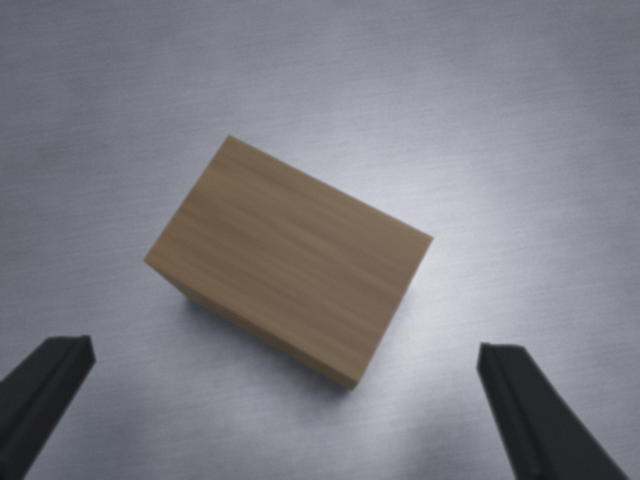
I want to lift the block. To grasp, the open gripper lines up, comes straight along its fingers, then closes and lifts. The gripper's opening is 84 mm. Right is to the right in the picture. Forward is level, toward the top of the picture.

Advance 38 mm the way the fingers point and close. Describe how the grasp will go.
It's held firmly, and lifts cleanly.
